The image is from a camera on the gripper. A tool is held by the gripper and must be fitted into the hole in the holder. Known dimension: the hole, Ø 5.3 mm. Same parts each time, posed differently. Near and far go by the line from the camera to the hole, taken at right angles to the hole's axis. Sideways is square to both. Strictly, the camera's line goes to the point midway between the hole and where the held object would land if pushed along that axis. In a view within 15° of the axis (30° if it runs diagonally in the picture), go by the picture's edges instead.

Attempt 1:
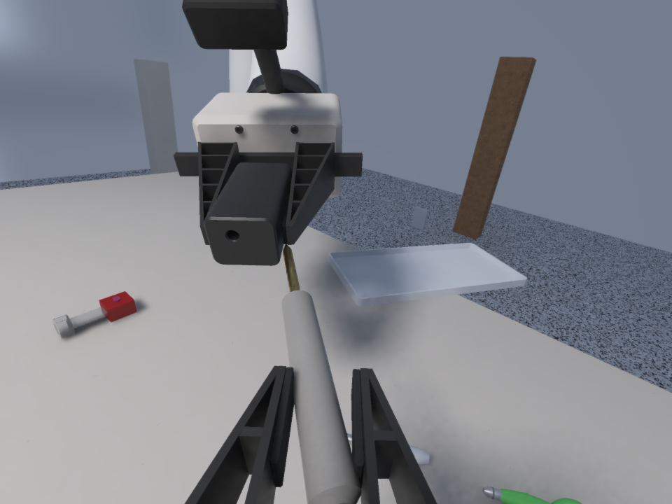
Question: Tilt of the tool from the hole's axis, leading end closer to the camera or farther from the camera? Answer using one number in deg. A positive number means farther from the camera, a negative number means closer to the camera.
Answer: 12
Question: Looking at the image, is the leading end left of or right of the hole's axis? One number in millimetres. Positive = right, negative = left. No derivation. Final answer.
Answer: 22.8
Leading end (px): (286, 244)
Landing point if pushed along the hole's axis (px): (286, 240)
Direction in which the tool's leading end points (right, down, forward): [-0.22, -0.52, 0.83]

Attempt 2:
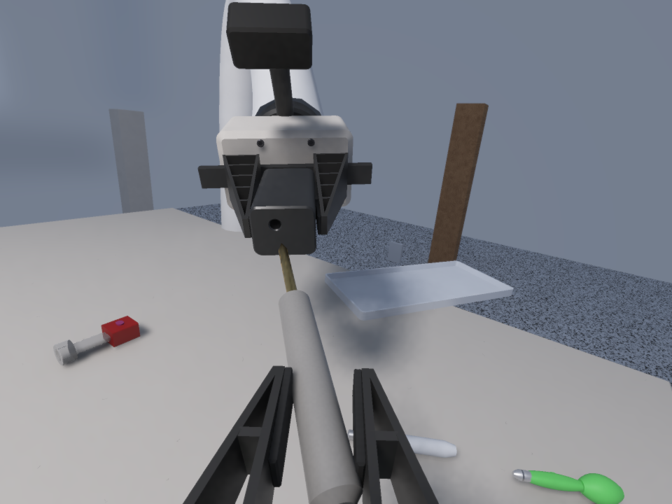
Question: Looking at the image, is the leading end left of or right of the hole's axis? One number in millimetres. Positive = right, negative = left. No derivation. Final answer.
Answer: 4.3
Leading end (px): (281, 243)
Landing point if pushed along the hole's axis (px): (284, 225)
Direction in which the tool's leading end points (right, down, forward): [-0.24, -0.52, 0.82]

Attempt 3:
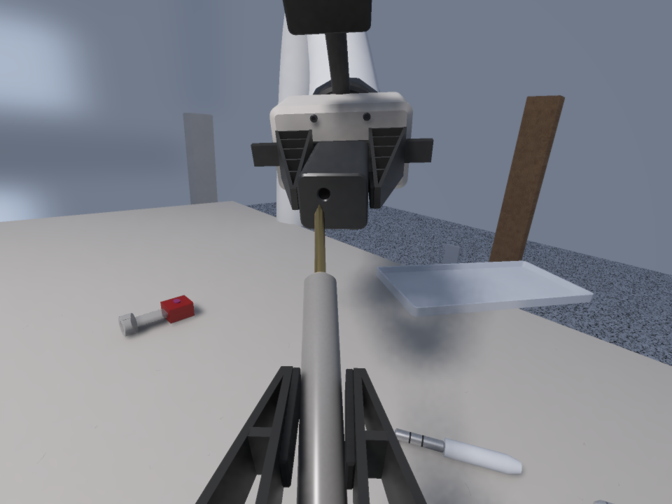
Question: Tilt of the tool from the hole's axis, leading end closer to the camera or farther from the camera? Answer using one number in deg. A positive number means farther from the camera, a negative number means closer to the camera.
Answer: -13
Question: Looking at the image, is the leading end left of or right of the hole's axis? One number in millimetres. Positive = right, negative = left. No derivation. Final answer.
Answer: -0.5
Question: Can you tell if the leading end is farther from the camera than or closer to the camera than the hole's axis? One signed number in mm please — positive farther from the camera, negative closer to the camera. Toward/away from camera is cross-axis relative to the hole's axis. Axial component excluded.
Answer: -1.3
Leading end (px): (319, 204)
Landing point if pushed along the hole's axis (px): (323, 191)
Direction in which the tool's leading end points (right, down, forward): [-0.04, -0.74, 0.67]

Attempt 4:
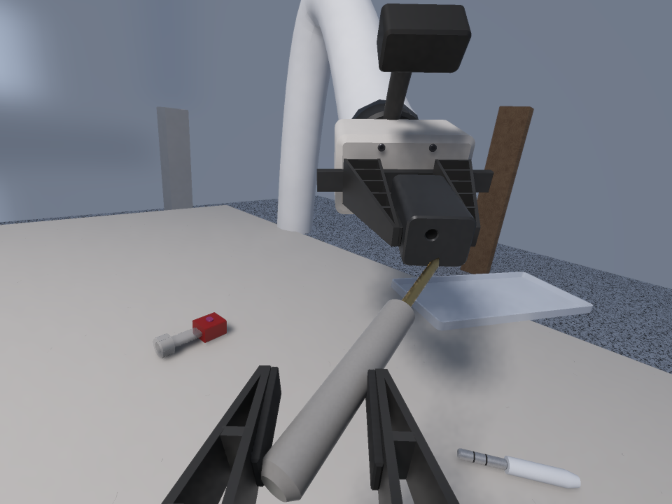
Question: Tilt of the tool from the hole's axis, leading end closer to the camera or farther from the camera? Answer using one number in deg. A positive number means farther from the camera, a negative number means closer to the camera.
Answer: 17
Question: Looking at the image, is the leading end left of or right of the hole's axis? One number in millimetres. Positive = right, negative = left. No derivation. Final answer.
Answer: -1.2
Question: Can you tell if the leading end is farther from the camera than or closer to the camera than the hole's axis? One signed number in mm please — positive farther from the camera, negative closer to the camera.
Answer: 0.0
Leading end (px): (438, 258)
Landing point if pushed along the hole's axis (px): (429, 236)
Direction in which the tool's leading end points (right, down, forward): [0.55, -0.44, 0.71]

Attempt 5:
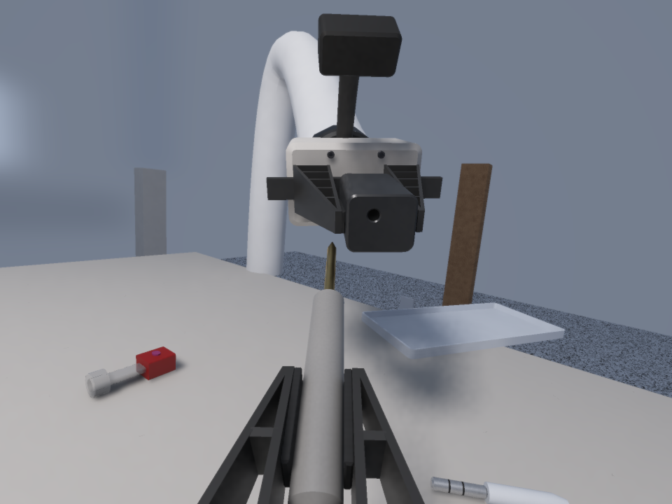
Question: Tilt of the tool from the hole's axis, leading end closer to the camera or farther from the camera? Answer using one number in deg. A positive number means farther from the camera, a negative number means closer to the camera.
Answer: -8
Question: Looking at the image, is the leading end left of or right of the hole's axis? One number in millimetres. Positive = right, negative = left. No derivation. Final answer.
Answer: -20.9
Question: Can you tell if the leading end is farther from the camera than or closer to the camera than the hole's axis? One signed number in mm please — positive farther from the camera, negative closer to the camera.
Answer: 5.4
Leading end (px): (332, 242)
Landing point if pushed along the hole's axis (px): (332, 240)
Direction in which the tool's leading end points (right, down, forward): [0.02, -0.53, 0.85]

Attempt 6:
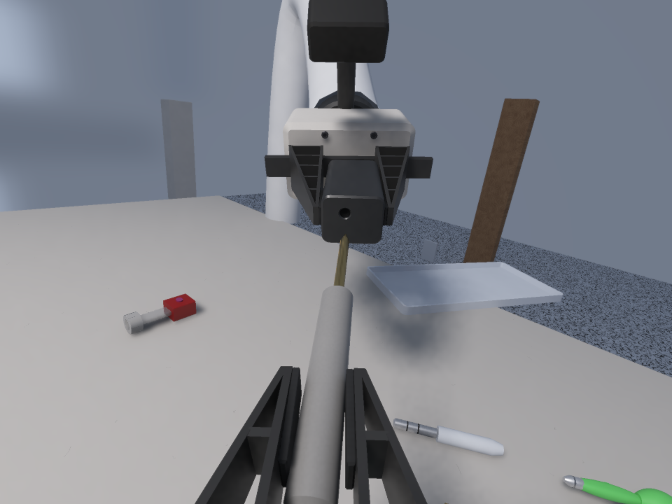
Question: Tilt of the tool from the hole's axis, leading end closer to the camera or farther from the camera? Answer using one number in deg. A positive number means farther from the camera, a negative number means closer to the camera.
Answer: -2
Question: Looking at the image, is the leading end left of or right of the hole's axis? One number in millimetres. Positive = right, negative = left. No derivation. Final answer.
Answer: 0.7
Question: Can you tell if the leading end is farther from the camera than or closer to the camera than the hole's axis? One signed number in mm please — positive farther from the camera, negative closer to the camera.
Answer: -2.1
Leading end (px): (345, 234)
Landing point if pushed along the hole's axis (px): (346, 209)
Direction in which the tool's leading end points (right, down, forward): [0.09, -0.58, 0.81]

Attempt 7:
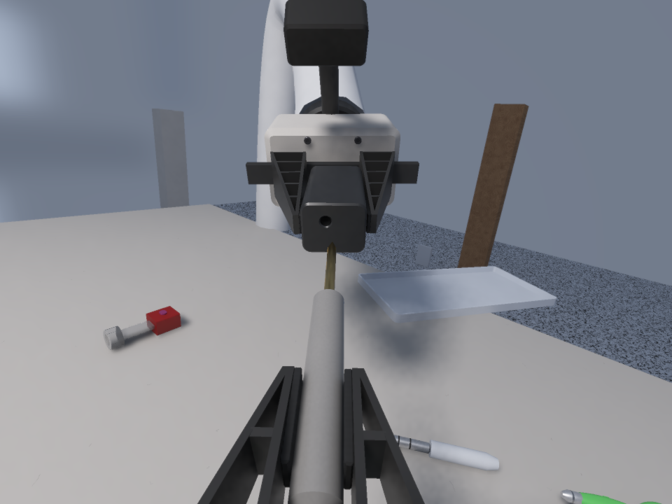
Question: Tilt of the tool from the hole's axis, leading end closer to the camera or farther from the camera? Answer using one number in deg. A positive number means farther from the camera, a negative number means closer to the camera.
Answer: 0
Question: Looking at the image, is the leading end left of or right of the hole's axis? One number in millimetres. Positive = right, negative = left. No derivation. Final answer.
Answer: 3.8
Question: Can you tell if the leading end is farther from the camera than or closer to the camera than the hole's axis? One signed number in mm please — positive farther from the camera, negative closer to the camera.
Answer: 2.2
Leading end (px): (332, 242)
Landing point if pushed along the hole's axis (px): (333, 226)
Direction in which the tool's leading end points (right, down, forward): [0.02, -0.53, 0.85]

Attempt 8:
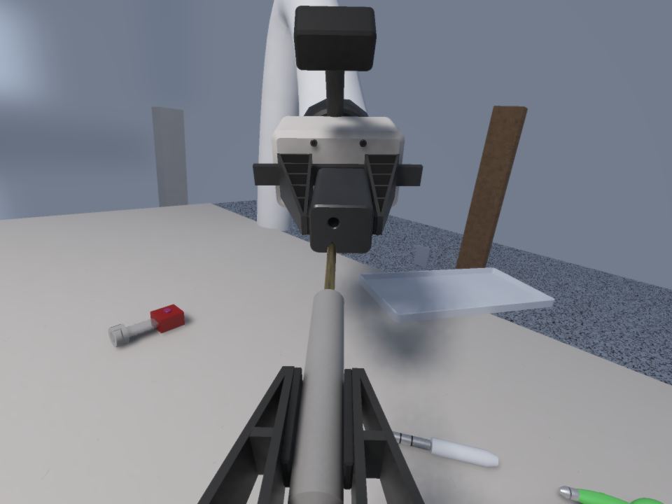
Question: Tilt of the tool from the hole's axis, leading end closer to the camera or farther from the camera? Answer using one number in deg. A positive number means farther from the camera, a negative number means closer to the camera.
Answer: 0
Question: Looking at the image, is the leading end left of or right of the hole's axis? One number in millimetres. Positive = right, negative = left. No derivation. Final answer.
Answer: 0.0
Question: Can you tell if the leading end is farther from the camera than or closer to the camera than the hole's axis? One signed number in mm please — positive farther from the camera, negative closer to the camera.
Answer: 0.0
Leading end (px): (332, 242)
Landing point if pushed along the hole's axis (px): (333, 223)
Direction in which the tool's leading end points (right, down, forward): [0.02, -0.53, 0.85]
